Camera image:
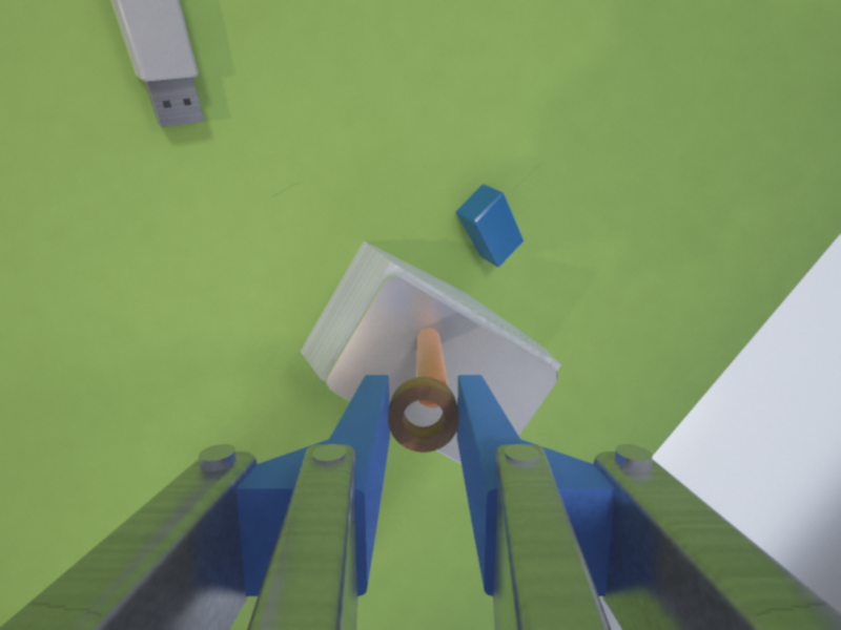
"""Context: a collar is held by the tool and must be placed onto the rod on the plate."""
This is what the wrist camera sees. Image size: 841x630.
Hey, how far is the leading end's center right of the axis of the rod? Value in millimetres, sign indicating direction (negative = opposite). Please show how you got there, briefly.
Leading end at (423, 408), rod at (432, 395)
Gap along the axis ≈ 10.4 mm
Pushed straight on, it lands at (423, 392)
Its miss has a component of 9.5 px left
Scale that way ≈ 3.87 px/mm
Offset = 9.5 / 3.87 = 2.5 mm
Answer: -2.5
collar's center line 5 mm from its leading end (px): (423, 417)
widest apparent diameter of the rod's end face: 20 px
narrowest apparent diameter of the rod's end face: 19 px
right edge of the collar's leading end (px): (456, 406)
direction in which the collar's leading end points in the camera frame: [0.00, -0.19, 0.98]
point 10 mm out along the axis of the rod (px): (433, 410)
